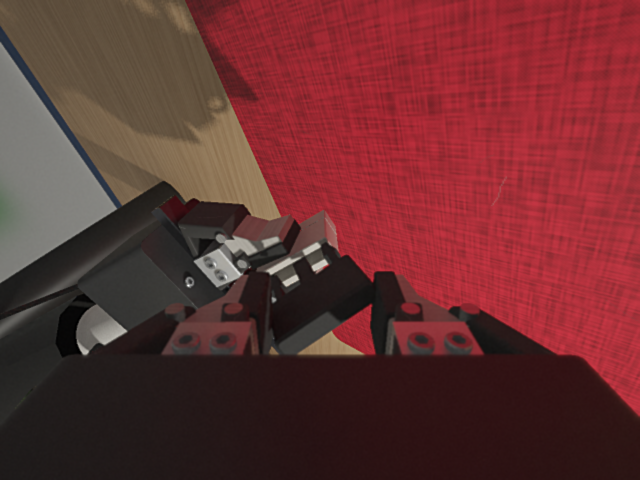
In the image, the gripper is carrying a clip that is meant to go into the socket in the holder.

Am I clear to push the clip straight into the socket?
Not yet. Swing the clip's rear end 12° to the left and 8° further from the camera, pivoting on its leading end. Shift the clip 2.2 mm to the left and 4.4 mm further from the camera. Then push it straight in.

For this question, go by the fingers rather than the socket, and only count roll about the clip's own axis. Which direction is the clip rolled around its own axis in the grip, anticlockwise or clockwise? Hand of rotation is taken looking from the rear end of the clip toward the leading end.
Anticlockwise
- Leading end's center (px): (301, 264)
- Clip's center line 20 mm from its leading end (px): (311, 285)
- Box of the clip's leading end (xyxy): [270, 241, 332, 287]
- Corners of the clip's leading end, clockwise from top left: (270, 278), (326, 241), (332, 251), (277, 287)
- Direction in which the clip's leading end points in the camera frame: [-0.24, -0.32, 0.92]
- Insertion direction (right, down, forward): [-0.01, -0.44, 0.90]
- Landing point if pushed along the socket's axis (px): (302, 259)
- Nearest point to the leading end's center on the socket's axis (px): (295, 273)
